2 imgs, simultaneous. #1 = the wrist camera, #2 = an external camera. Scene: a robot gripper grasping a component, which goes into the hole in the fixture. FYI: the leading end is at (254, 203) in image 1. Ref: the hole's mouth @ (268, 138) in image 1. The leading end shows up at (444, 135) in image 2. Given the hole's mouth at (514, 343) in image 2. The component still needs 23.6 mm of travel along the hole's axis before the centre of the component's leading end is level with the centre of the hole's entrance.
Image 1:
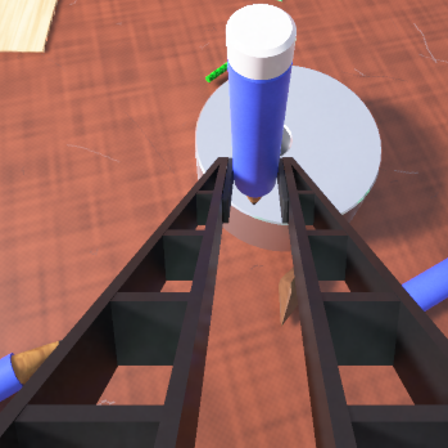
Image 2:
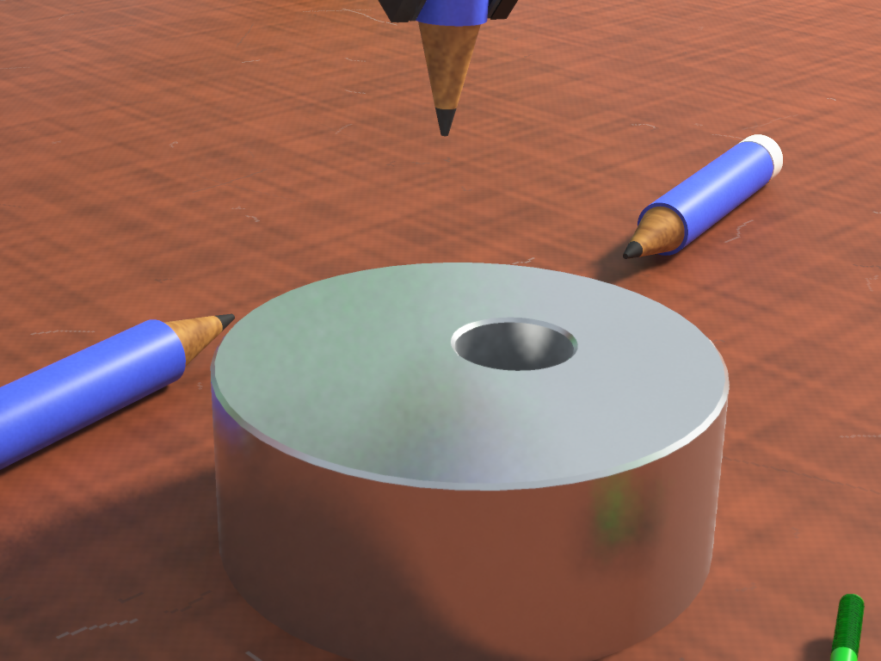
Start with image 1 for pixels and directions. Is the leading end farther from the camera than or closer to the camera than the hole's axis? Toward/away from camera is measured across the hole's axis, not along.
closer

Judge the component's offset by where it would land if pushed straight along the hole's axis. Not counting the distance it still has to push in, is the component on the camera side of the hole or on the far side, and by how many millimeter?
On the camera side, 43.5 mm.

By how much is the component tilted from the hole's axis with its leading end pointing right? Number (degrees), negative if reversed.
+2

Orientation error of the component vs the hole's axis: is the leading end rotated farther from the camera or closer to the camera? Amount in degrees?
2° farther

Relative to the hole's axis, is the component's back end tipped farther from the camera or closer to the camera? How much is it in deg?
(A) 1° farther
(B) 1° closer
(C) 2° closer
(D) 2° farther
C

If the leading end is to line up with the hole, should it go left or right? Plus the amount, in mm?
1.5 mm right
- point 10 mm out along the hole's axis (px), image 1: (270, 126)
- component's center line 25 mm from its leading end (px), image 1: (255, 173)
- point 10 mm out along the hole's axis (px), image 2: (516, 289)
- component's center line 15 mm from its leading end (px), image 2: (448, 56)
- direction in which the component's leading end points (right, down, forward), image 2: [-0.04, 0.93, 0.36]
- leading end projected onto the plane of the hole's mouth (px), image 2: (442, 252)
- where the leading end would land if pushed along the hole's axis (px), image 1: (250, 227)
